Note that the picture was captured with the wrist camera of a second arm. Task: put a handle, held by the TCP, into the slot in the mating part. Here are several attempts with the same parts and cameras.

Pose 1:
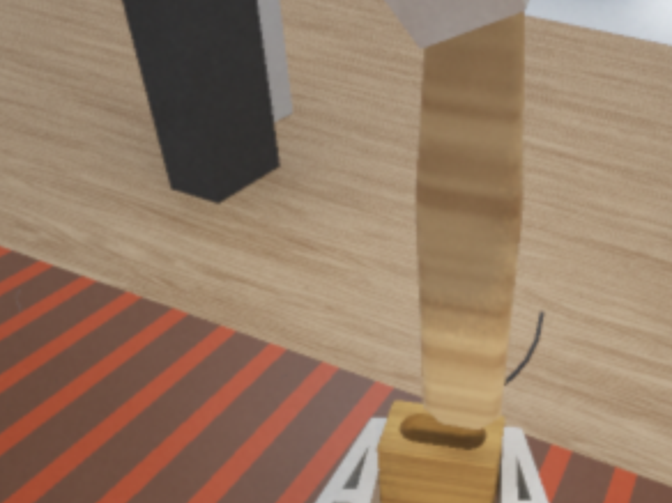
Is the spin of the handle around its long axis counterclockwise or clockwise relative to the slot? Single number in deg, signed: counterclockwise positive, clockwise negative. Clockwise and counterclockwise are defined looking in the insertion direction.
-2
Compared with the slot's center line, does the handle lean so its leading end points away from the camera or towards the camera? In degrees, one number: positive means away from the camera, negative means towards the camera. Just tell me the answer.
7
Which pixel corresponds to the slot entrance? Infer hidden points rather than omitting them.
[443, 431]

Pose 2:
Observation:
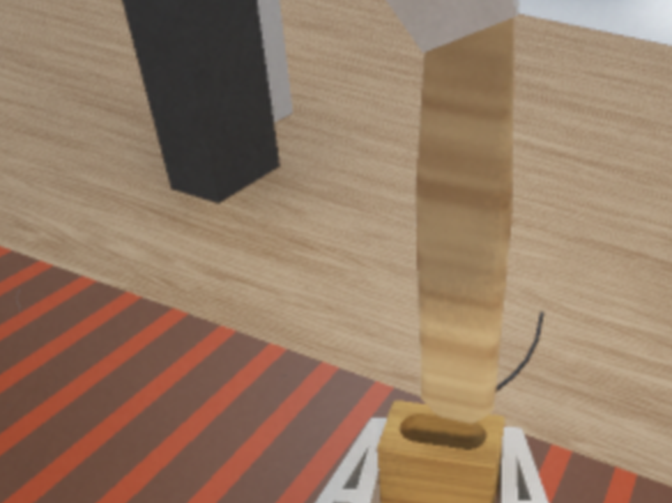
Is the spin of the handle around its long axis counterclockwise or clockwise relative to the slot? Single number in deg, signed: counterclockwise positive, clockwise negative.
-5
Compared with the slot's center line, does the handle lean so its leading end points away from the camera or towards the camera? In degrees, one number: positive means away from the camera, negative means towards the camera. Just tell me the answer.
3
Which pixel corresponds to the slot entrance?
[443, 431]

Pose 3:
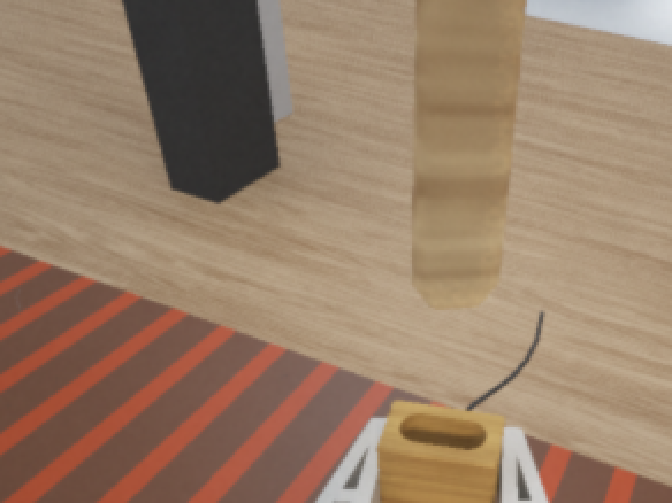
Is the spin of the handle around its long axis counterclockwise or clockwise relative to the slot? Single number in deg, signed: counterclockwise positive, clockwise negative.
23
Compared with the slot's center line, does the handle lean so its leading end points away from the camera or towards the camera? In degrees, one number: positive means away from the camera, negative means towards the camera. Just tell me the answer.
-8
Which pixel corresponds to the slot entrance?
[443, 431]

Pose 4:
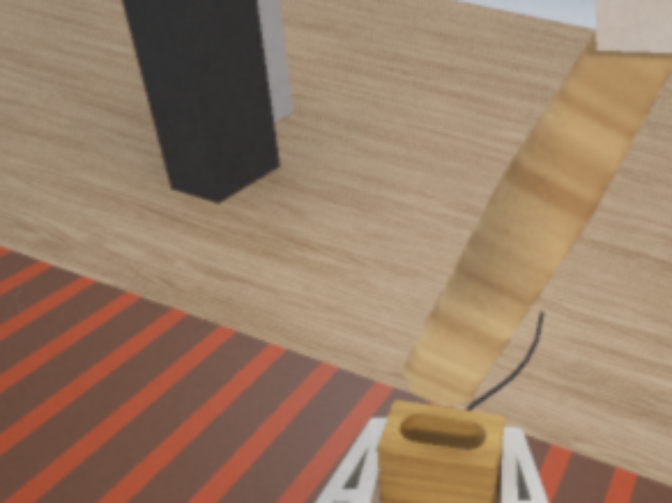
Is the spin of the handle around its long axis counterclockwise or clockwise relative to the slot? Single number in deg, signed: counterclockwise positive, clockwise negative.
-1
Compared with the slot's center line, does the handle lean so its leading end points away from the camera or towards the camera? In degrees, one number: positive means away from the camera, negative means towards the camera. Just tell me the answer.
5
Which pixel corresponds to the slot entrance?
[443, 431]

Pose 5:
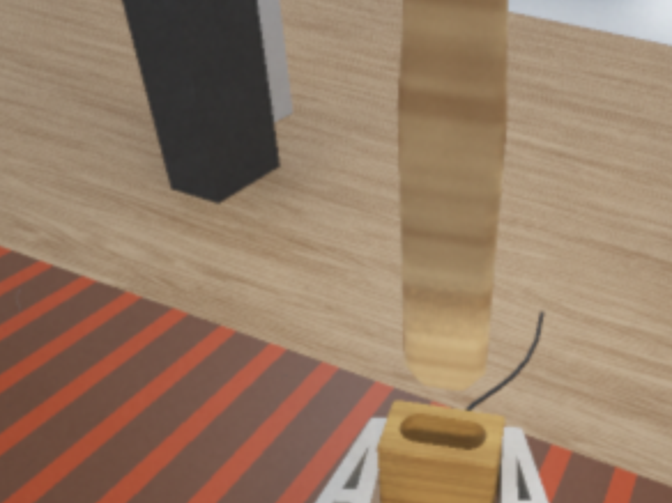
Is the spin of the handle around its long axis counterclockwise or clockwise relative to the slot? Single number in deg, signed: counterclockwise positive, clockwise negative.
0
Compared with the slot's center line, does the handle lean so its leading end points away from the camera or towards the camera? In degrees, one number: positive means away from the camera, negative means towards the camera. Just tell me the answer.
0
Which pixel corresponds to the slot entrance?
[443, 431]

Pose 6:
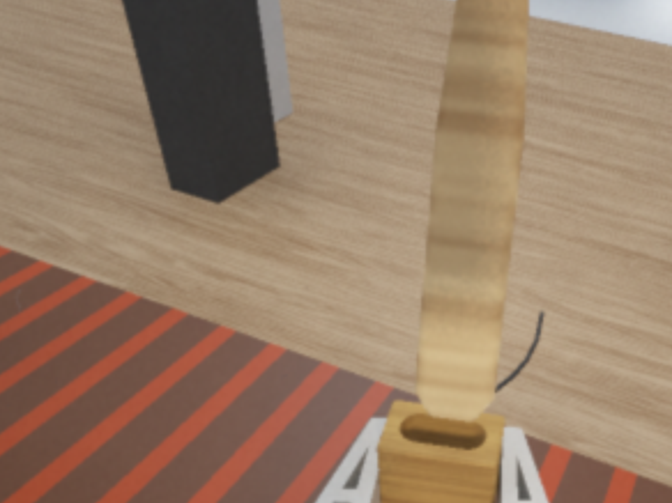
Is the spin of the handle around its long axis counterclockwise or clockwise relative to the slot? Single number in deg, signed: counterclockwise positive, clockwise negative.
0
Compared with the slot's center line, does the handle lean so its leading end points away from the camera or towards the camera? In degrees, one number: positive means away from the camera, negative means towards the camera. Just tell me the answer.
-24
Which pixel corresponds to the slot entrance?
[443, 431]

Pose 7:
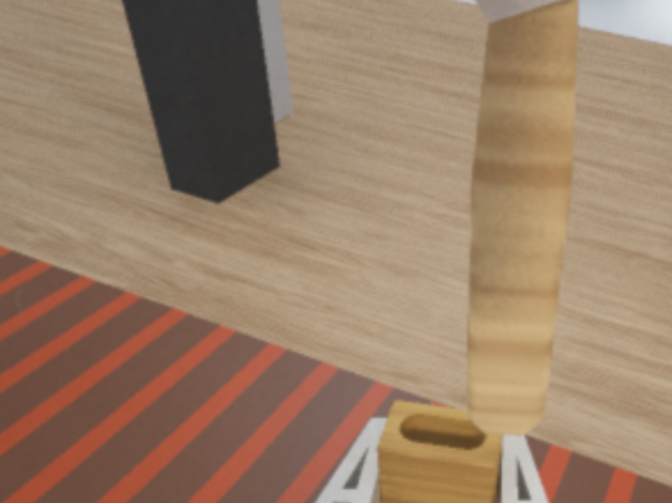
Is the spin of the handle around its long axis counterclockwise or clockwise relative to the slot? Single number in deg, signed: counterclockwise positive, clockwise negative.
5
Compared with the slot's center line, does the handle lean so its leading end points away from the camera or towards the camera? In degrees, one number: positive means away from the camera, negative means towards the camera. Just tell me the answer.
-4
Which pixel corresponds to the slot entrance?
[443, 431]

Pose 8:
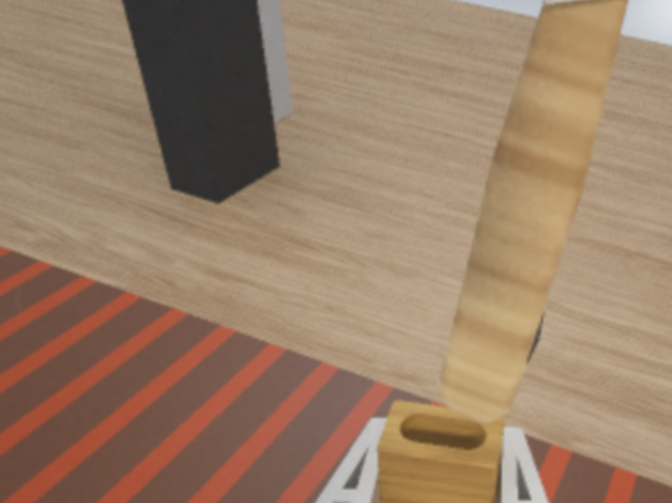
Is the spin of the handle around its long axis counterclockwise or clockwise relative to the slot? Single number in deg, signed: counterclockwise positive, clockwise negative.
-10
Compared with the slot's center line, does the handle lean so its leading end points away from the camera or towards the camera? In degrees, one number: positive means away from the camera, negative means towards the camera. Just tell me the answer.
-5
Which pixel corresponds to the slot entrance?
[443, 431]
